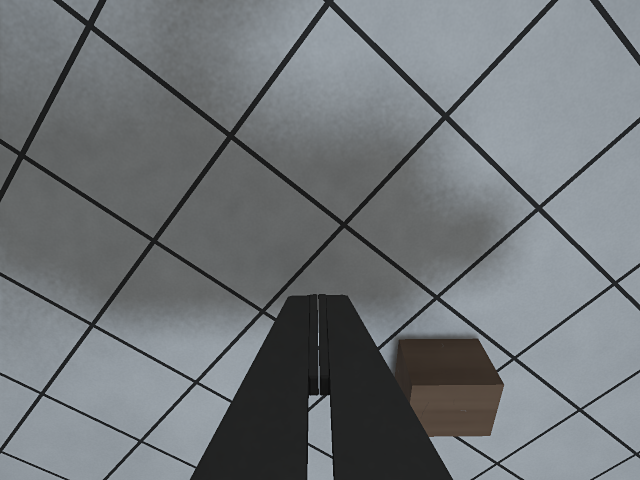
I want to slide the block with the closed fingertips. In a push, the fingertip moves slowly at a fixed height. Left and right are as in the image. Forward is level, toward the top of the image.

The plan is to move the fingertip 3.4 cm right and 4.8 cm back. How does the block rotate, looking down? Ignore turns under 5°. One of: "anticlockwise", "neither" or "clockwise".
anticlockwise

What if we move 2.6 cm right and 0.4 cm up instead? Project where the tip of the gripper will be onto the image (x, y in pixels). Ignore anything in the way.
(406, 309)

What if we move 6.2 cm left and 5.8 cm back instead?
(150, 435)

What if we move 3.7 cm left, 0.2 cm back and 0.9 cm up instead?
(190, 326)
